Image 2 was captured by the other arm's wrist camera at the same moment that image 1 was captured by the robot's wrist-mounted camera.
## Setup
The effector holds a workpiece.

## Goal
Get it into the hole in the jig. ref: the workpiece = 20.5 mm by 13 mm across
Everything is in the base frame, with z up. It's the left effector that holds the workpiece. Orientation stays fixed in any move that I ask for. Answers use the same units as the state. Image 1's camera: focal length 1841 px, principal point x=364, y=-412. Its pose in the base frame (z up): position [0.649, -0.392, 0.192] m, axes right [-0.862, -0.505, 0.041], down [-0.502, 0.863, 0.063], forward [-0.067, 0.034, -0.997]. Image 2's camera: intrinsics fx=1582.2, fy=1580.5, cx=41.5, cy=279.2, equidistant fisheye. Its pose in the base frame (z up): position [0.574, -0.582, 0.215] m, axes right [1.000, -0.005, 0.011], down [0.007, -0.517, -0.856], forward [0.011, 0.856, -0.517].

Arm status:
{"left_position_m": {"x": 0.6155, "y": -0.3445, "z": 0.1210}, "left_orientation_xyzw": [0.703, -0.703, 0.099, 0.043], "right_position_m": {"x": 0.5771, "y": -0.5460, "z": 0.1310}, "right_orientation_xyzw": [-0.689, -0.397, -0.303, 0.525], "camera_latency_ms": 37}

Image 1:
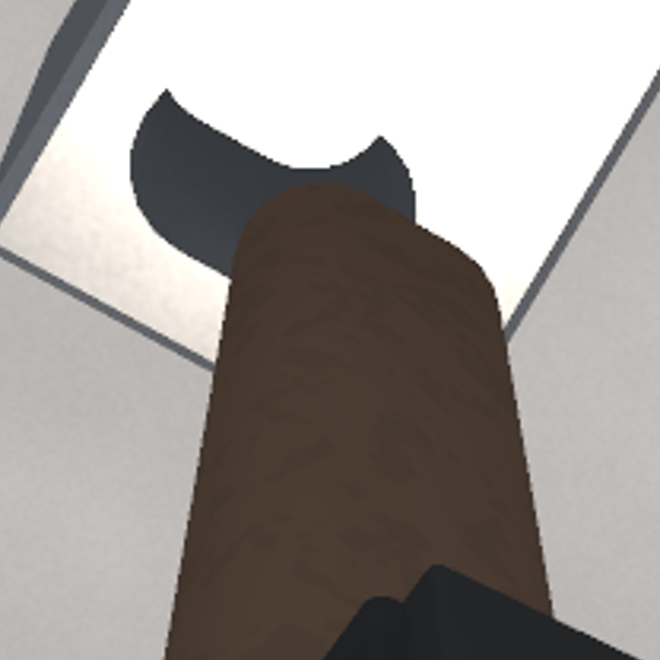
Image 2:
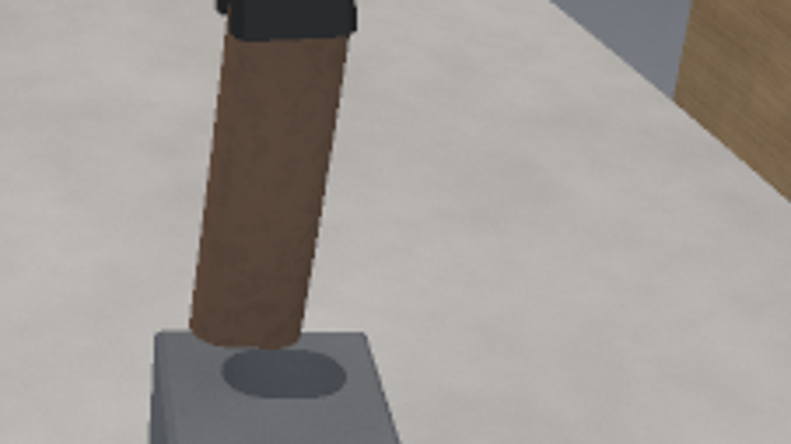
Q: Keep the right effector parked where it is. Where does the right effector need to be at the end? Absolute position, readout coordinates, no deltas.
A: {"x": 0.5771, "y": -0.5460, "z": 0.1310}
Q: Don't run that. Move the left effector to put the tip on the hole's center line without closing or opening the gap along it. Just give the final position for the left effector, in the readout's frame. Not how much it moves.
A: {"x": 0.6236, "y": -0.3447, "z": 0.1210}
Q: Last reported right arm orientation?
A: [-0.689, -0.397, -0.303, 0.525]
